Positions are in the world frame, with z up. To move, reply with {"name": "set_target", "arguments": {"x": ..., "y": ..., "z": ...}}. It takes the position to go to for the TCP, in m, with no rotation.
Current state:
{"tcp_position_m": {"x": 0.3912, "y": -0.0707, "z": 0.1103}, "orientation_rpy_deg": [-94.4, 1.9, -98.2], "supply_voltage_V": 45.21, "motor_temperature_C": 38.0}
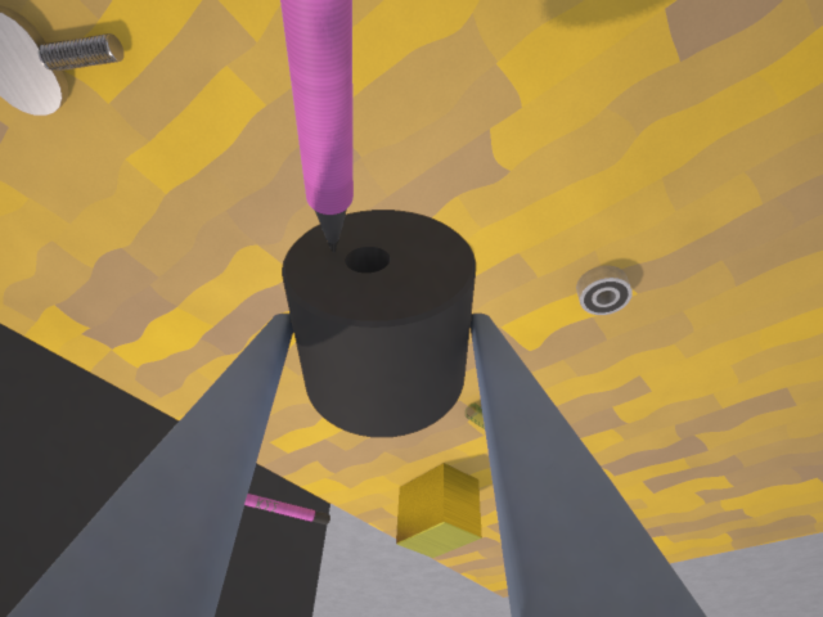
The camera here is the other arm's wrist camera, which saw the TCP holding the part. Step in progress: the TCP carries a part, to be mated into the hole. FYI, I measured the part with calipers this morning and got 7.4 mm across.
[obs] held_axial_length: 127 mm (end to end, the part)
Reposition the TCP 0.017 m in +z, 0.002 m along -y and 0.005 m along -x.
{"name": "set_target", "arguments": {"x": 0.3862, "y": -0.0727, "z": 0.1273}}
